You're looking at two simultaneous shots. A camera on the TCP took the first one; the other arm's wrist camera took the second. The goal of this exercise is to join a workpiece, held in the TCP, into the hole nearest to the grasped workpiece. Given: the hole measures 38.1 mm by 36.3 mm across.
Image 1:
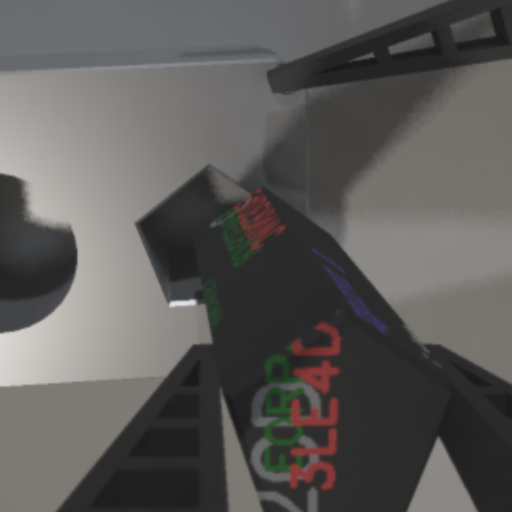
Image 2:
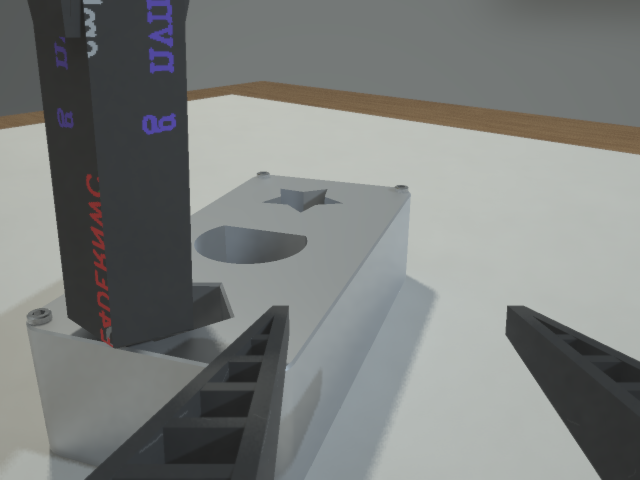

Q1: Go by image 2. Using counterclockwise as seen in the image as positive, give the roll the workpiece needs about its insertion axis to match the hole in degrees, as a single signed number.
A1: 2.6
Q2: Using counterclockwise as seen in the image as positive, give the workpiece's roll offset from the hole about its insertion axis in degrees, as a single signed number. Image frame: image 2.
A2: -2.6
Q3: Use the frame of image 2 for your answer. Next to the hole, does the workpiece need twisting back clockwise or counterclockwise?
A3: counterclockwise
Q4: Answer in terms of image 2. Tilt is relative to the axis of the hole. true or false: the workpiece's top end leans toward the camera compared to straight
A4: true
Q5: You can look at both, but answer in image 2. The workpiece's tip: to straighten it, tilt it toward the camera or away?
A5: Toward, by 1.8°.
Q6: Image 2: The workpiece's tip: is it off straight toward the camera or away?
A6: Away, by 1.8°.
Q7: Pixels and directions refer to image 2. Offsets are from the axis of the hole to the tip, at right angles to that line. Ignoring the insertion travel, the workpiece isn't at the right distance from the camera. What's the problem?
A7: It's too close to the camera.
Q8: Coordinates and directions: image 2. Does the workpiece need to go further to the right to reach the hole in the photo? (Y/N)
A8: Y
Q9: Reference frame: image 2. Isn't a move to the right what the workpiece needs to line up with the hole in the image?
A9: Yes
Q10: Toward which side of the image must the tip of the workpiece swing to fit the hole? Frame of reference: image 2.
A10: Right
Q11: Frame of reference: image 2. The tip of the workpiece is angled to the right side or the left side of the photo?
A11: It is angled to the left side.
